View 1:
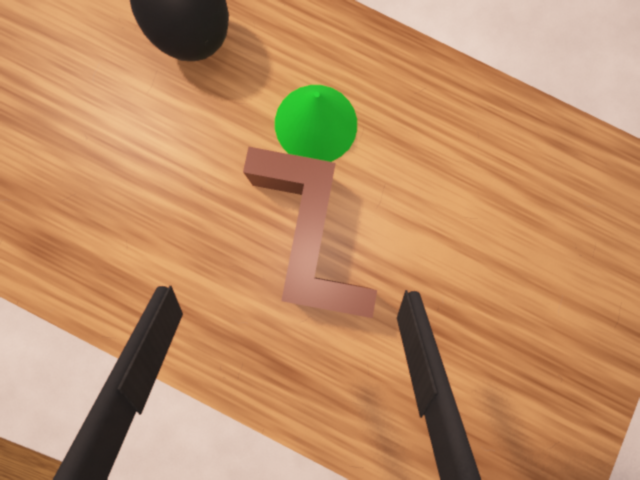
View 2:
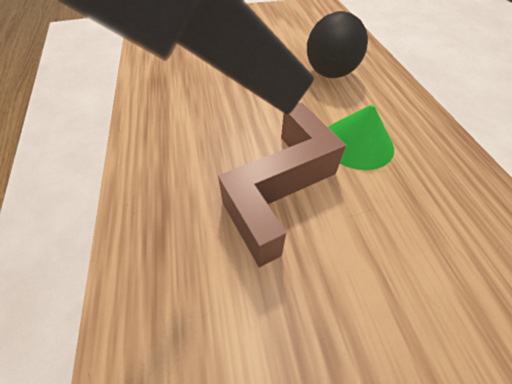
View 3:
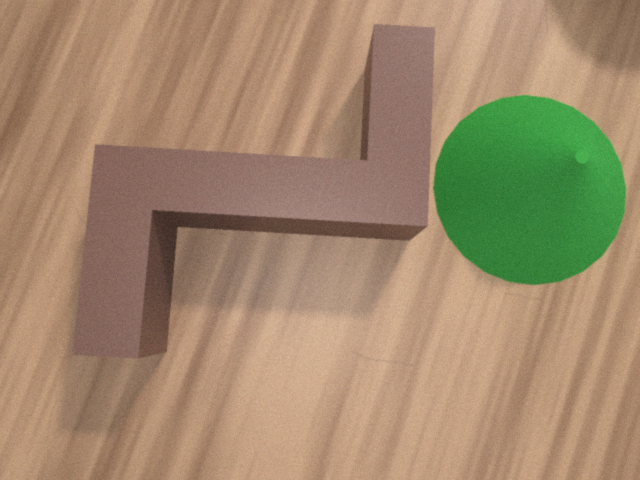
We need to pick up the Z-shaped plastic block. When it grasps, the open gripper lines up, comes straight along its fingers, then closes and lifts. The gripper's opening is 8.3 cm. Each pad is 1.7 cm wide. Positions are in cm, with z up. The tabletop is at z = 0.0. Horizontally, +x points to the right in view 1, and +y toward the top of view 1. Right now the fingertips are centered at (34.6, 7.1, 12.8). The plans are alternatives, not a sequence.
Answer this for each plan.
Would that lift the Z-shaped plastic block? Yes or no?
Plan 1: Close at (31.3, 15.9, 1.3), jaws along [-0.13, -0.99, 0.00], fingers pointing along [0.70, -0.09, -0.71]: Yes
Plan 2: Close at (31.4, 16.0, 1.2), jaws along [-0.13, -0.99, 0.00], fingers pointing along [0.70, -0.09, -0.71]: Yes
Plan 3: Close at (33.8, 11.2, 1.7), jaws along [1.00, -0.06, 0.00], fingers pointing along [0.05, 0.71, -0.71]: Yes
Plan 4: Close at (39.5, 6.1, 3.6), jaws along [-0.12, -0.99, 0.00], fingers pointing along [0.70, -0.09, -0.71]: Yes
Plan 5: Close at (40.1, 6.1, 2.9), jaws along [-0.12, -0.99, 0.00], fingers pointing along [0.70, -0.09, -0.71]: Yes
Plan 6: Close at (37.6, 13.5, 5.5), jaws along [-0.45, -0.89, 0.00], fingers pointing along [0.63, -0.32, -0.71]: No
